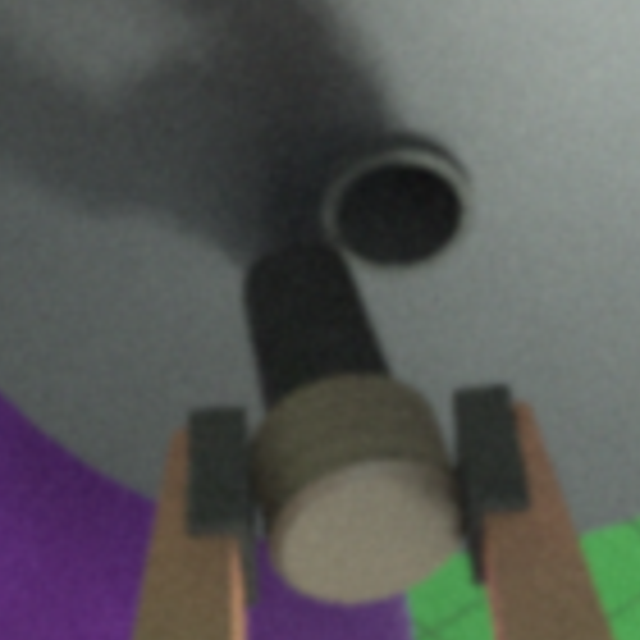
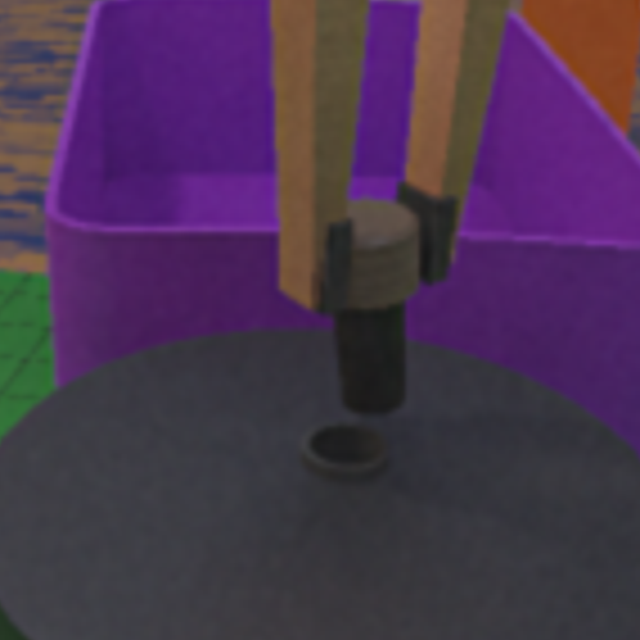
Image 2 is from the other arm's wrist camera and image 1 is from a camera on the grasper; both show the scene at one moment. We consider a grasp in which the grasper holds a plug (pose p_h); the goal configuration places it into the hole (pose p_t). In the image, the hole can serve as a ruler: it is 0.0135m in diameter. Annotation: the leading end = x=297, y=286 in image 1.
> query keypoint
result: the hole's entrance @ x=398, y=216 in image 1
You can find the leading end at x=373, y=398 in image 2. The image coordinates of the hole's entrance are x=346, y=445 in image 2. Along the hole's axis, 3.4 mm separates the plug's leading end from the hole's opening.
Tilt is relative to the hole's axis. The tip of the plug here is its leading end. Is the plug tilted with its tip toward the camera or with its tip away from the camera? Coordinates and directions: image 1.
It's tilted 3.0° with its tip toward the camera.
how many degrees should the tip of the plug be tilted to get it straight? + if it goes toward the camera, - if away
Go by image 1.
-3.0°
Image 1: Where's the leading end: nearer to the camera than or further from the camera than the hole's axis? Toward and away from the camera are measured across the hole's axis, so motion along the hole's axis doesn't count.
further
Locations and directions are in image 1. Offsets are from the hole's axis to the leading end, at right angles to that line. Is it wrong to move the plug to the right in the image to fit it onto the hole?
No
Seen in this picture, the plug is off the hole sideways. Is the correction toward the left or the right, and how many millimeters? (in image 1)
Toward the right, 11.4 mm
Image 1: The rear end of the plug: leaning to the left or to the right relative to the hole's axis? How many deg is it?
right, 6.6°
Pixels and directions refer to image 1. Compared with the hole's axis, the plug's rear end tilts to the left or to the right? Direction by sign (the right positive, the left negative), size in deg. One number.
6.6
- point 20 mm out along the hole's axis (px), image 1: x=421, y=338
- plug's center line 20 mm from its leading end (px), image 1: x=335, y=418
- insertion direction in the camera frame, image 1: [-0.06, -0.59, 0.81]
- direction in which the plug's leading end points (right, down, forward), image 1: [-0.18, -0.61, 0.77]
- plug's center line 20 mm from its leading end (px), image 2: x=368, y=302
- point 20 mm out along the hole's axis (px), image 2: x=353, y=345
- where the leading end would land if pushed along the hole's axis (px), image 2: x=371, y=414
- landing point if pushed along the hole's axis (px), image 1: x=295, y=266
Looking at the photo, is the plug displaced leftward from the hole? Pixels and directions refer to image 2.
No
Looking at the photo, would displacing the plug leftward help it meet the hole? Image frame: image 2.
Yes
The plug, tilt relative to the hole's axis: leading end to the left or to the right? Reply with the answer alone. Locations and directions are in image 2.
right
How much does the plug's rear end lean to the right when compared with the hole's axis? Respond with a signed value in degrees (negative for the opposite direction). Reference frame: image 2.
-6.6
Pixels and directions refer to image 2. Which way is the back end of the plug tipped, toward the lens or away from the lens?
Toward the lens
